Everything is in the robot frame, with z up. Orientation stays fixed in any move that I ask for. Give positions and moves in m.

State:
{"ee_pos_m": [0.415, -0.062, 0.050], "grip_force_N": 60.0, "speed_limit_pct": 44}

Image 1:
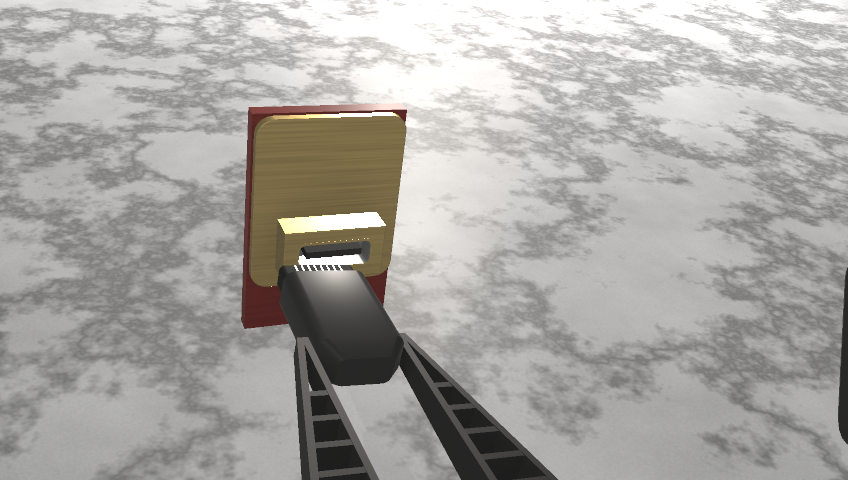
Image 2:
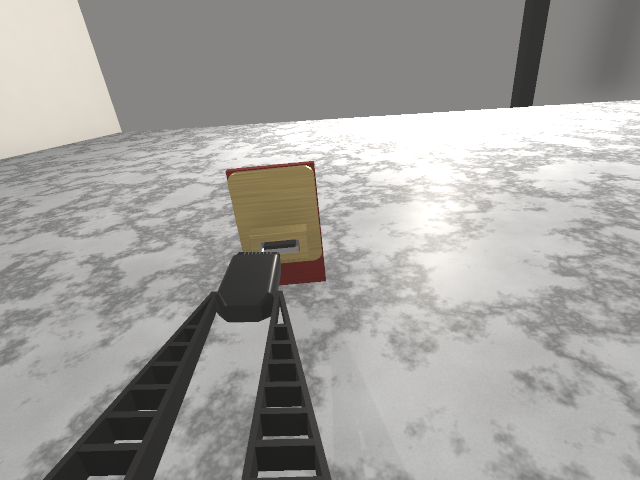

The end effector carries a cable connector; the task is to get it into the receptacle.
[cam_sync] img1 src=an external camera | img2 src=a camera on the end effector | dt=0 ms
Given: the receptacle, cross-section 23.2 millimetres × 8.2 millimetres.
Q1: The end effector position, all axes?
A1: [0.415, -0.062, 0.050]
